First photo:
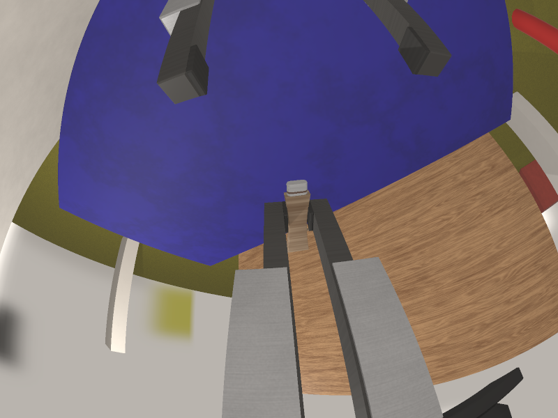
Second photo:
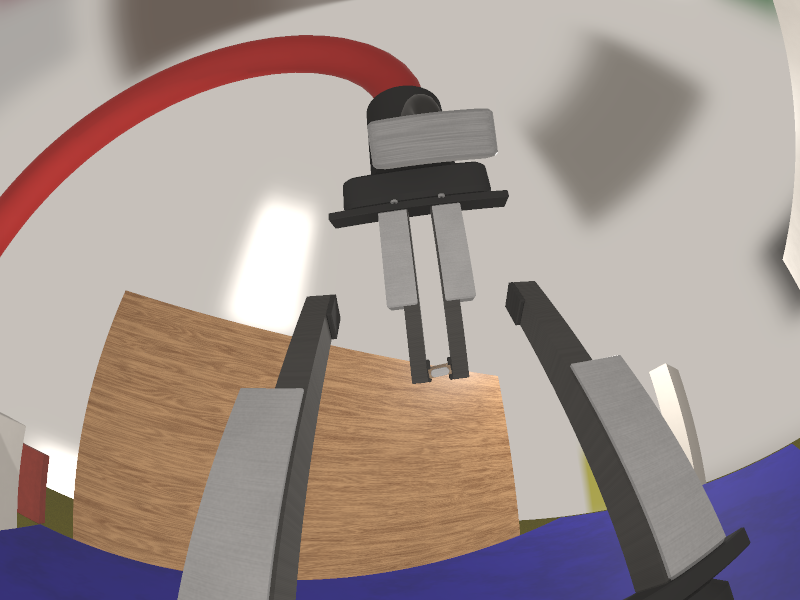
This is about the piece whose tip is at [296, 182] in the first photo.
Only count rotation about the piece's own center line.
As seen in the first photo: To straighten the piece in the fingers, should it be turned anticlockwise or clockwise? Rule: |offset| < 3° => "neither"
Clockwise

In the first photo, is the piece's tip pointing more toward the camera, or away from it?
Toward
